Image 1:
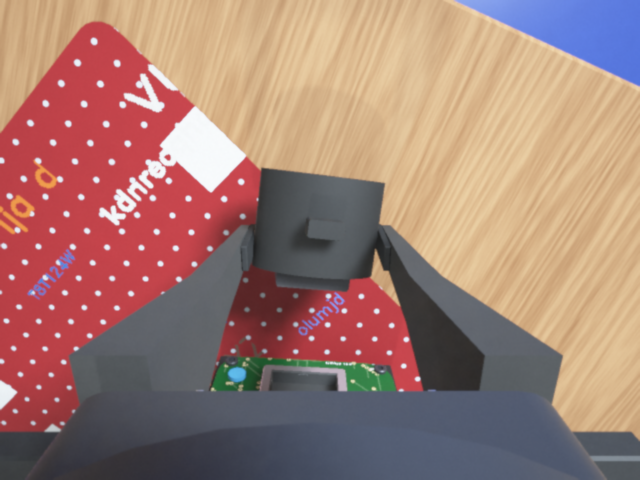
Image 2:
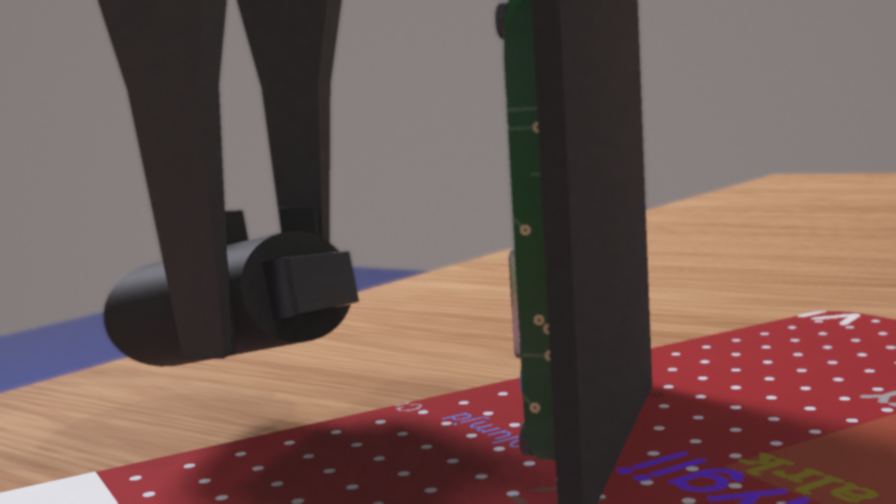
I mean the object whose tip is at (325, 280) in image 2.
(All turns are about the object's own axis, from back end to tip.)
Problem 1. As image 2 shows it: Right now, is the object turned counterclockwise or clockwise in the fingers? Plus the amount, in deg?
Clockwise, 8 degrees
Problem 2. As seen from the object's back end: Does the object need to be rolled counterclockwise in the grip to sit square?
No
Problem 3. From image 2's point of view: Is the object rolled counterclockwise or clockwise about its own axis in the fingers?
Clockwise
